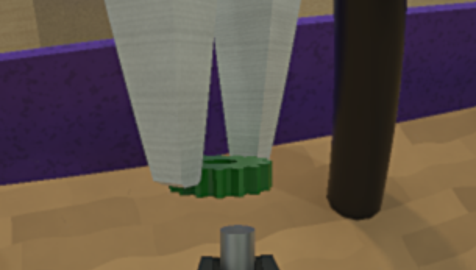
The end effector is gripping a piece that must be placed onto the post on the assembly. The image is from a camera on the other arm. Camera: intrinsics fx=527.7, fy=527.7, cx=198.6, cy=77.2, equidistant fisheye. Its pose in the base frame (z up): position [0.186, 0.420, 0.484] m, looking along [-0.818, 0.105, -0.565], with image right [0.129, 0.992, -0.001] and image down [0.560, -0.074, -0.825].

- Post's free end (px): (237, 229)
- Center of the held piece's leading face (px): (220, 188)
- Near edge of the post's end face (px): (237, 234)
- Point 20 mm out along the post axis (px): (236, 159)
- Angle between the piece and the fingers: 0°
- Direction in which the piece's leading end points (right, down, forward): [0.02, 1.00, -0.02]
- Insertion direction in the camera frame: [0.02, 1.00, -0.02]
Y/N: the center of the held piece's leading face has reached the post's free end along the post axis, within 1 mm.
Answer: No
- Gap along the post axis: 10.6 mm
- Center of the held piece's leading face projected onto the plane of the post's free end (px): (220, 222)
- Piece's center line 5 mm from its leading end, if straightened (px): (220, 171)
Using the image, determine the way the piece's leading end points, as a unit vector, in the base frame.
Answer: [0.58, -0.06, -0.82]
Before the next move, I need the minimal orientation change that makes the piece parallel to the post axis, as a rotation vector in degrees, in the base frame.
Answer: [0, 0, 0]
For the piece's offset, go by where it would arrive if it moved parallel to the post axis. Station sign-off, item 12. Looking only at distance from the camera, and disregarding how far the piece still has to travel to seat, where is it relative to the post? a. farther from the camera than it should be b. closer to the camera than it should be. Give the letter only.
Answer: a
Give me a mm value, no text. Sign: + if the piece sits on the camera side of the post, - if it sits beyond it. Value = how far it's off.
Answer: -7.9
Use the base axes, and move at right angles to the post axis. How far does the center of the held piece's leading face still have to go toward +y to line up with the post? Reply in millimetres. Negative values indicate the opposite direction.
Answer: 3.4
